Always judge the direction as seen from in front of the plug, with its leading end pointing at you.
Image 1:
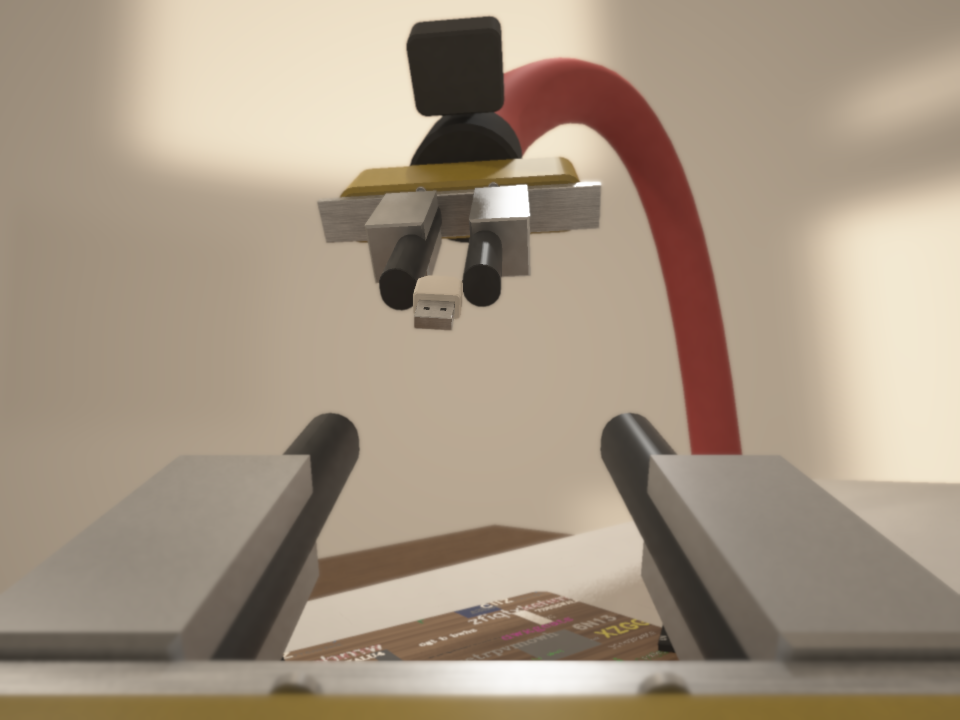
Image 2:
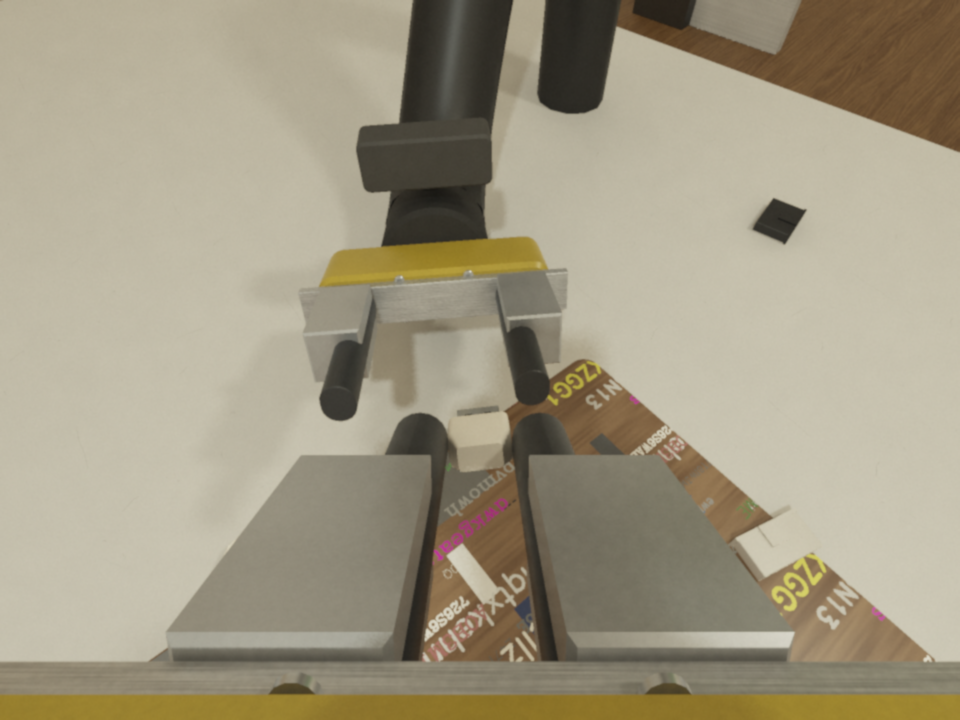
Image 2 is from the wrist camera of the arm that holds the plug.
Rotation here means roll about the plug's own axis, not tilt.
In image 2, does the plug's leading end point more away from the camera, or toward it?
away
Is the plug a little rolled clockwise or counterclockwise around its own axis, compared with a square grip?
clockwise
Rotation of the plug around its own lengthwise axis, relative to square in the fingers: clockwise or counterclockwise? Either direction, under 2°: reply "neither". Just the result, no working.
clockwise
